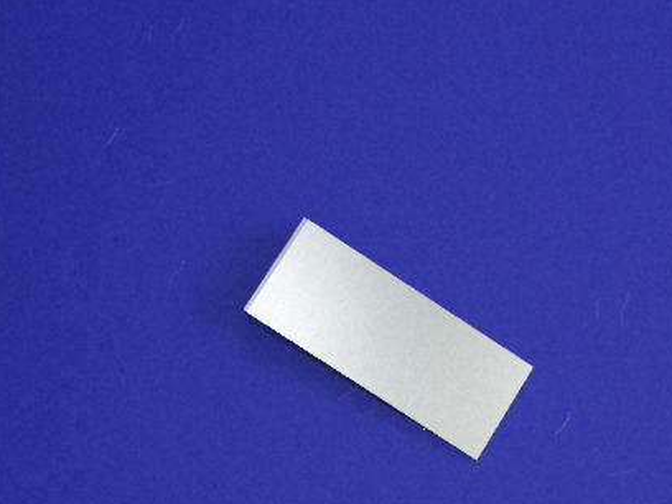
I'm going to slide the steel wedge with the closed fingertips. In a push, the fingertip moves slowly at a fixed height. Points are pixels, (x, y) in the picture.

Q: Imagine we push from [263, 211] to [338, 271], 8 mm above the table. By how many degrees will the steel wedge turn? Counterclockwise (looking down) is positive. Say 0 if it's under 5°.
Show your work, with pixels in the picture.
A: In the picture, it goes mostly right.
The center of mass is at [361, 323].
The push's line passes above the center of mass.
Pushing right, above the center of mass, turns it clockwise.
Answer: -7
